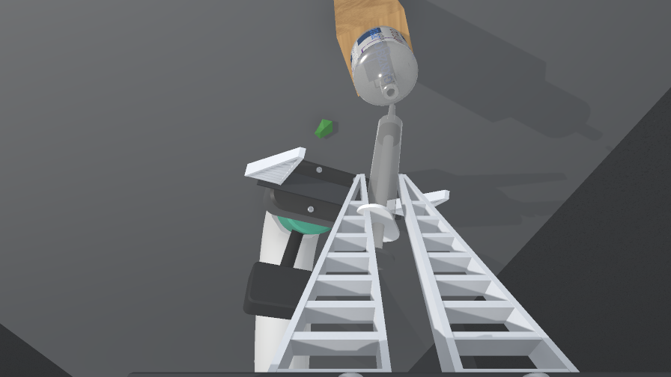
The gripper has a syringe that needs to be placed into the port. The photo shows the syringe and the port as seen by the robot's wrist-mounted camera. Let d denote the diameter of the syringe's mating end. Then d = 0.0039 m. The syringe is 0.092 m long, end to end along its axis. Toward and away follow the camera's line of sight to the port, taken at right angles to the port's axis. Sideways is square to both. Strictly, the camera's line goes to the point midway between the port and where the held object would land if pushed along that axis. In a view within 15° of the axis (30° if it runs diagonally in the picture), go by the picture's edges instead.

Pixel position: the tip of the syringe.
(392, 106)
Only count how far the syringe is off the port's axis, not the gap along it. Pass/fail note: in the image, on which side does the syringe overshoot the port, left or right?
Left
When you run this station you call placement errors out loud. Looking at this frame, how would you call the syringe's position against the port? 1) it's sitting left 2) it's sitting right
1
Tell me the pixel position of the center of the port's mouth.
(391, 92)
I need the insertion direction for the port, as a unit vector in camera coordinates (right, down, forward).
[-0.02, -0.68, 0.73]
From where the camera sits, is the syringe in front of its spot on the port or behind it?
behind
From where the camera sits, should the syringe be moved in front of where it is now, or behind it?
in front
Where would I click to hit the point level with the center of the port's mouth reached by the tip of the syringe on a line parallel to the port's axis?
(390, 98)
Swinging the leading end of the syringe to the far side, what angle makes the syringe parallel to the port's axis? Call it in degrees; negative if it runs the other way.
3
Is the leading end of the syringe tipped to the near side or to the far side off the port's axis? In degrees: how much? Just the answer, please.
Near side, 3 degrees
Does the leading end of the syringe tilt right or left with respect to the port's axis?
Right
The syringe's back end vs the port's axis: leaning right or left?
Left
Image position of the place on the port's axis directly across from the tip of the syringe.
(393, 99)
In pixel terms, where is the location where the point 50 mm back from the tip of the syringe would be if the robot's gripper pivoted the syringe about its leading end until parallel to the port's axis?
(410, 163)
